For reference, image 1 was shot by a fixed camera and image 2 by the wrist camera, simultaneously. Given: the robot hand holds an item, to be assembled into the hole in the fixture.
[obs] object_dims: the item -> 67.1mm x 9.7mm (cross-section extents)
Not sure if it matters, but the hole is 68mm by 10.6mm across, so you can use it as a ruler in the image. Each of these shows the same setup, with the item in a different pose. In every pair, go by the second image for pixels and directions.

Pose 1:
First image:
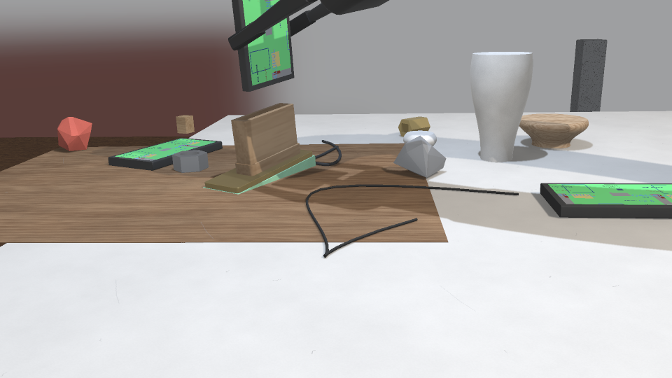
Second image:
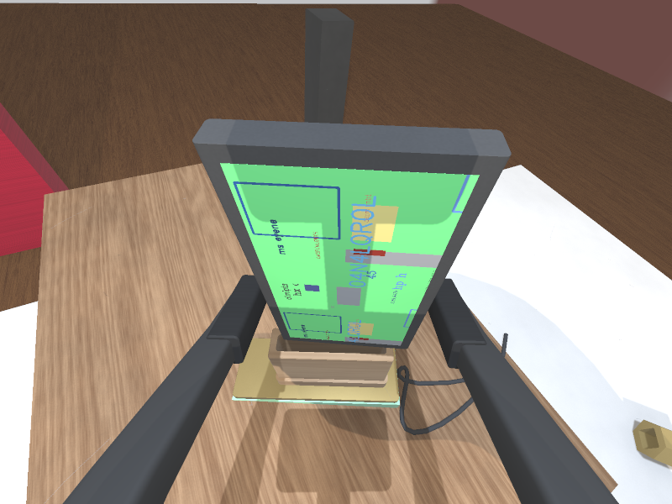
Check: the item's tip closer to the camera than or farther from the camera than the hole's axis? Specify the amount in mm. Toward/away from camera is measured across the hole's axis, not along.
closer, 5.1 mm
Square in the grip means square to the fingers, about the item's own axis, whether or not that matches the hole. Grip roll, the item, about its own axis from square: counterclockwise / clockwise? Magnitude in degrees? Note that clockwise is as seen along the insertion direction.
clockwise, 3°
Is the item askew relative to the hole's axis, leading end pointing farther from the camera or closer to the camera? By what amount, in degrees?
farther, 2°
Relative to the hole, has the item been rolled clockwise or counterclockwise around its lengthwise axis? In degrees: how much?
clockwise, 3°
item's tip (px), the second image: x=345, y=335
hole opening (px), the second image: x=331, y=344
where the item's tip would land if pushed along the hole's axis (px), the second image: x=344, y=352
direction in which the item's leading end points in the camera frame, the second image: [0.01, 0.60, 0.80]

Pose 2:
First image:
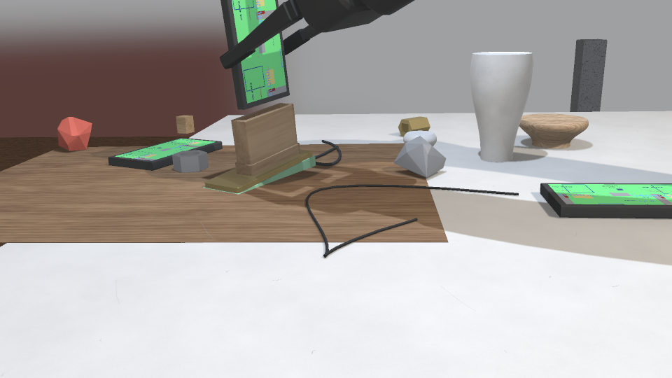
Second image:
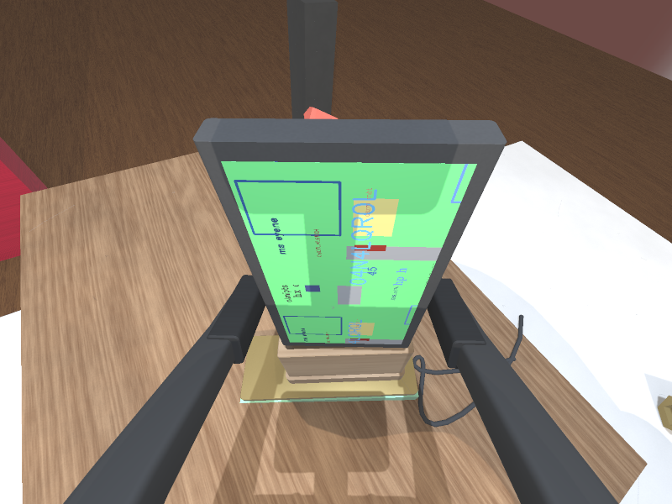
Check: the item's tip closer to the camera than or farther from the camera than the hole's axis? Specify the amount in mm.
closer, 3.4 mm
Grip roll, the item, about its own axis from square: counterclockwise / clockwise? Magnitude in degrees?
0°
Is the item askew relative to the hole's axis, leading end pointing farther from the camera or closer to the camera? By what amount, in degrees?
closer, 2°
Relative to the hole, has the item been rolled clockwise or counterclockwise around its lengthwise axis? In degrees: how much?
clockwise, 3°
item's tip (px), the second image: x=345, y=337
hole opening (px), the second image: x=345, y=338
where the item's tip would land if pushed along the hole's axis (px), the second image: x=345, y=344
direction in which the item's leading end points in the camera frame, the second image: [0.00, 0.62, 0.78]

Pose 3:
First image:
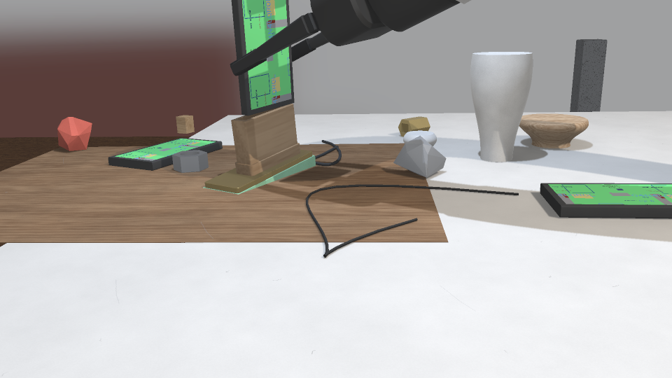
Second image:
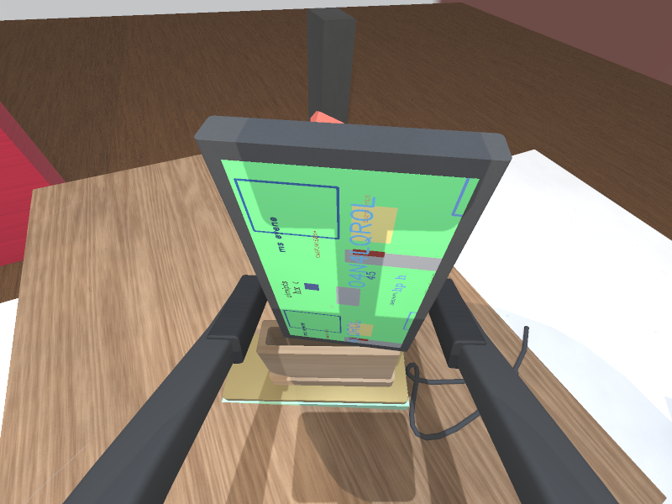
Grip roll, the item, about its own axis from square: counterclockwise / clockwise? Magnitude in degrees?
clockwise, 6°
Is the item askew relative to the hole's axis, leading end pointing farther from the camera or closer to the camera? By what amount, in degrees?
farther, 3°
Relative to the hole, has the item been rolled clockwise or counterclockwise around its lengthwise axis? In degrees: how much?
clockwise, 6°
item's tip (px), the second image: x=345, y=335
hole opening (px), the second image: x=328, y=336
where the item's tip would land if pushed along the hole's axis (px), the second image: x=345, y=336
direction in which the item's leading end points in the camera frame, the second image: [0.01, 0.60, 0.80]

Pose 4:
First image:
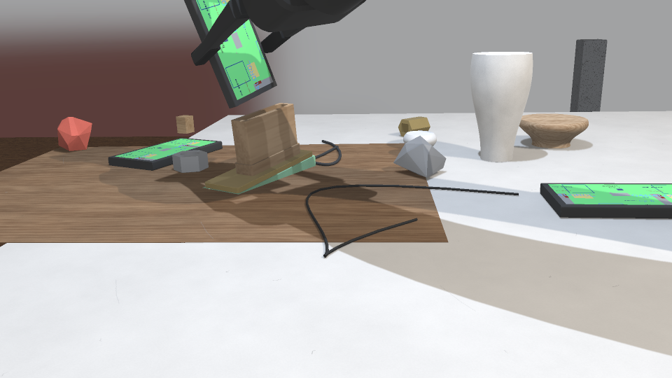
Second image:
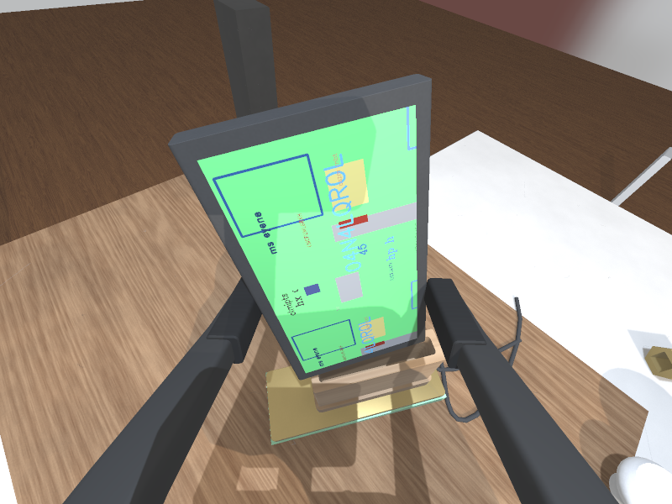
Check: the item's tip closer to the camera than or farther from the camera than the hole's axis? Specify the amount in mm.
closer, 4.6 mm
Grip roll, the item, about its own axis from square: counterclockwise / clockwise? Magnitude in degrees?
counterclockwise, 15°
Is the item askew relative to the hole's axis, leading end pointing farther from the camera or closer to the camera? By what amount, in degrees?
closer, 10°
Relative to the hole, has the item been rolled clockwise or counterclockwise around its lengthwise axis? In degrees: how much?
counterclockwise, 1°
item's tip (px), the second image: x=360, y=352
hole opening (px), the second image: x=377, y=358
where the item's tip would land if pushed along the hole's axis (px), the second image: x=359, y=361
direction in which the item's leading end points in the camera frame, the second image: [0.17, 0.75, 0.64]

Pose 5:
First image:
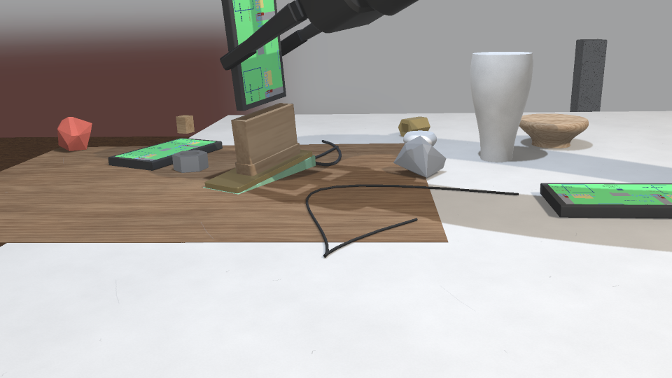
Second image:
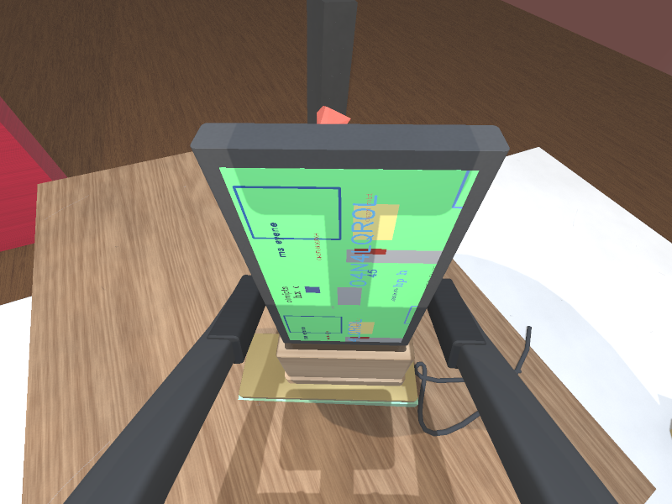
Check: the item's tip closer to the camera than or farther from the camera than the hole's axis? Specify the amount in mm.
0.0 mm
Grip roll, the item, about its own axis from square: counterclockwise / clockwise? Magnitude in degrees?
0°
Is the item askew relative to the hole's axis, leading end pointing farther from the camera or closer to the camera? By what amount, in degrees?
0°
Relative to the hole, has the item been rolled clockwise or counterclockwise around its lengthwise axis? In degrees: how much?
0°
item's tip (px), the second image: x=345, y=335
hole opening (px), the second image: x=345, y=341
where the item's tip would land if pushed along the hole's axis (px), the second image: x=345, y=341
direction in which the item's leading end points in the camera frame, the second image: [0.01, 0.60, 0.80]
